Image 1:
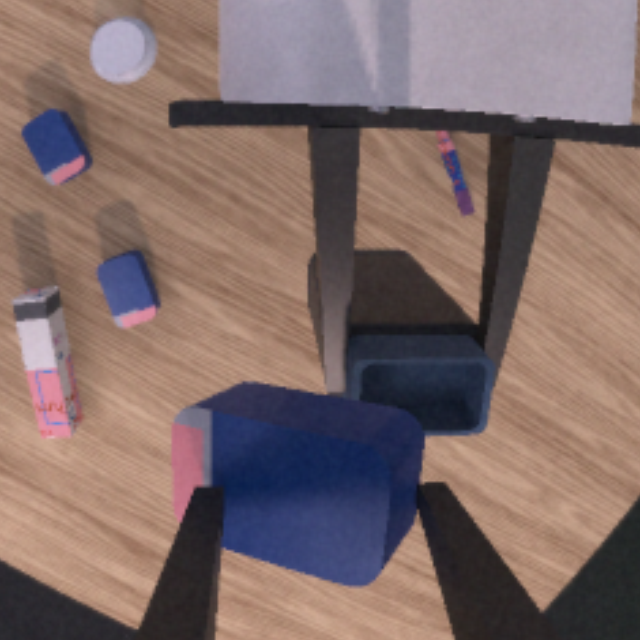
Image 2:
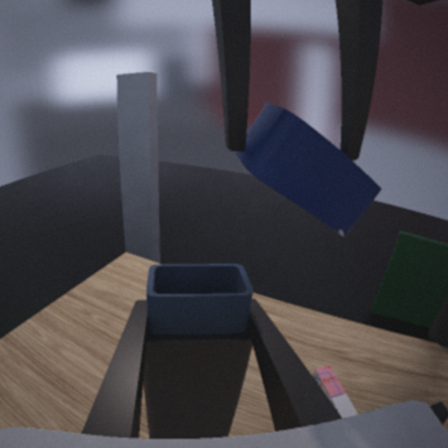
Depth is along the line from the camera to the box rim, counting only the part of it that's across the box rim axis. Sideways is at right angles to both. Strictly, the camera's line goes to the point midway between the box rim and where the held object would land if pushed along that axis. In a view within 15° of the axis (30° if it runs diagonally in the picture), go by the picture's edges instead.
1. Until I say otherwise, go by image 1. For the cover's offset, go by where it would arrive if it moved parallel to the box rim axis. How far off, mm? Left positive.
27 mm

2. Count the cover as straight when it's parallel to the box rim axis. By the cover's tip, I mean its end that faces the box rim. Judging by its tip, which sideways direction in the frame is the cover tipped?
Right

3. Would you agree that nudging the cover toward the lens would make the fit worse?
Yes

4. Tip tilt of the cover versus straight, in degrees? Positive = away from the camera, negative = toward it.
+18°

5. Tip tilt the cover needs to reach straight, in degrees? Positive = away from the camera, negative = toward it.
-18°

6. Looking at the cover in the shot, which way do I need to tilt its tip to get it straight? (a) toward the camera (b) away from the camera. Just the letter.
a

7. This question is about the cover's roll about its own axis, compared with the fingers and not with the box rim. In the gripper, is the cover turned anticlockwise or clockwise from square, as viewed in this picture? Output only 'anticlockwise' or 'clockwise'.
clockwise

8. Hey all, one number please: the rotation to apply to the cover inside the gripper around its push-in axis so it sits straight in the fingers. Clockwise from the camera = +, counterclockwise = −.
-2°
